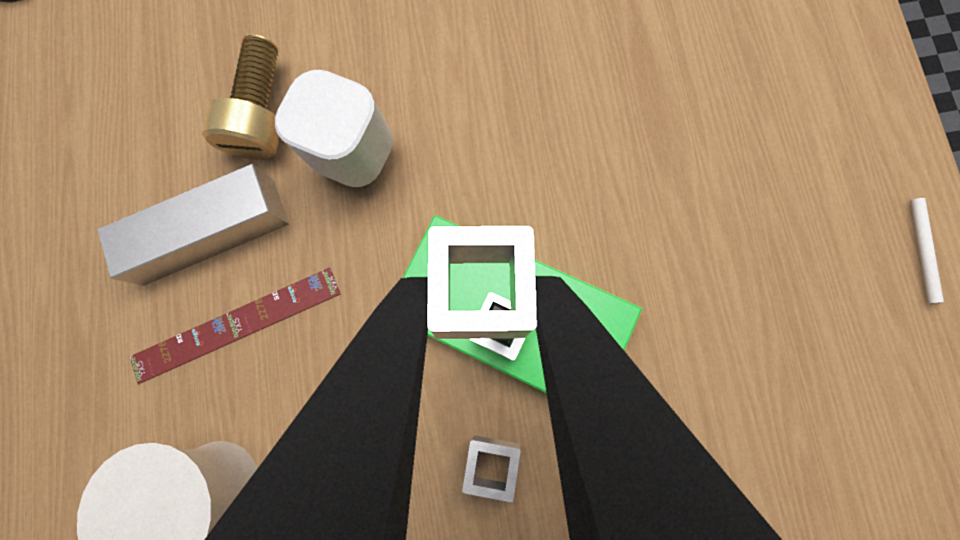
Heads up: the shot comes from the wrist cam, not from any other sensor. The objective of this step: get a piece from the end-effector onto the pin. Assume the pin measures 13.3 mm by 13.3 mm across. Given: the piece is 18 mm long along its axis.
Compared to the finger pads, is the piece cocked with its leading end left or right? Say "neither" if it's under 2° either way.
neither
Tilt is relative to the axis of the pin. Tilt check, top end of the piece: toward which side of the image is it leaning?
Right
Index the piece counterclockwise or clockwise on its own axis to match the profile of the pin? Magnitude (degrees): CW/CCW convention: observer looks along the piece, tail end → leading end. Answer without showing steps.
26° clockwise
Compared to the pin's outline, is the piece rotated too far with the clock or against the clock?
against
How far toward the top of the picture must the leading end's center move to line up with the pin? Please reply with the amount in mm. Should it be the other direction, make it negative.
-0.4
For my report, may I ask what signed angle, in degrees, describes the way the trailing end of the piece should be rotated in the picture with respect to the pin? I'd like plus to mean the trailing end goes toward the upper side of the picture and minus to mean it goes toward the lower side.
-3°
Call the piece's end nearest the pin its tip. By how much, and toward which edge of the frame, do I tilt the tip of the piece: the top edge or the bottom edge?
3° toward the top edge
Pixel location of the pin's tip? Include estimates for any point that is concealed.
(500, 320)
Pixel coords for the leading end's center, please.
(480, 292)
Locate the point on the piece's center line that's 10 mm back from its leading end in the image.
(481, 284)
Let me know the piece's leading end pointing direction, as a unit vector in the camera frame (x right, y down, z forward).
[-0.02, 0.23, 0.97]
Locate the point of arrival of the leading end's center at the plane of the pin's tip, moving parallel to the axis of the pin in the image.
(493, 319)
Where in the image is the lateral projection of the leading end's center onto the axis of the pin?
(490, 293)
